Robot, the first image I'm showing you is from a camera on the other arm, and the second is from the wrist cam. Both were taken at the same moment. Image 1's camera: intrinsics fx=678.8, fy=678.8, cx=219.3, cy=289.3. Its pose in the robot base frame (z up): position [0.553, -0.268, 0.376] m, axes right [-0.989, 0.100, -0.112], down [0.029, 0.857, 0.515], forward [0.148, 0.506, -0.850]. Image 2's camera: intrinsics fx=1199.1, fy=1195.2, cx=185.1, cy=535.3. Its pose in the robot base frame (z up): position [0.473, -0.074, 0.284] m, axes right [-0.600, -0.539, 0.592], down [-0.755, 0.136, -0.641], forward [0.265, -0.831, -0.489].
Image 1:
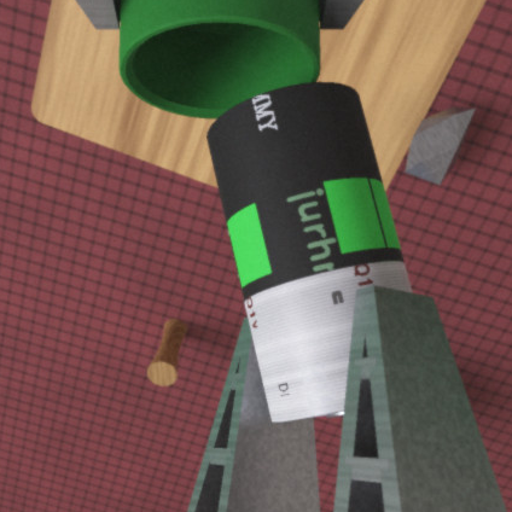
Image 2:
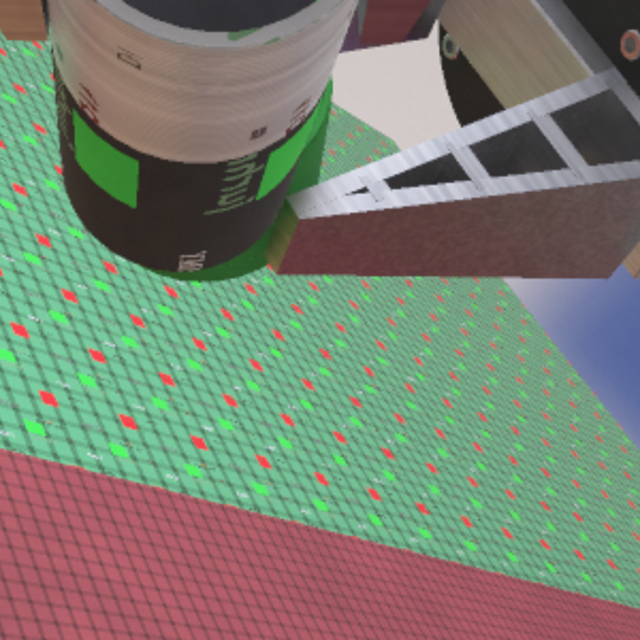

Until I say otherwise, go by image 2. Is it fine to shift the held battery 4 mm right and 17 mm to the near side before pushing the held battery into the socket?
No. That move goes the wrong way. Tilt the held battery's back end 4 deg left and 12 deg to the far side, pivoting on its tip. Move the held battery 4 mm right and 17 mm to the far side. Then guide it straight in.
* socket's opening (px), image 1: [219, 76]
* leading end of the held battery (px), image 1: [282, 119]
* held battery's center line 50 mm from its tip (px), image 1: [339, 350]
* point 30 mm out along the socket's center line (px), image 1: [219, 224]
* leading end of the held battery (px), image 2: [176, 162]
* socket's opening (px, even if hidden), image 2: [203, 81]
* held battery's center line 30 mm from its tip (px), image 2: [190, 54]
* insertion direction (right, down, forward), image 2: [0.01, 0.33, 0.95]
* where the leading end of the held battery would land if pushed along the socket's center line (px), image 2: [176, 177]
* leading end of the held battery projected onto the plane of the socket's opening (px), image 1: [281, 103]

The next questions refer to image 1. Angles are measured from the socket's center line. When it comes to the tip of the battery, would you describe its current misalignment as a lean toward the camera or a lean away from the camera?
Toward

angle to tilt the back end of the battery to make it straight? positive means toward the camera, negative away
+3°

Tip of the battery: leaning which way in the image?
Left

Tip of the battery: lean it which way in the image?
Right
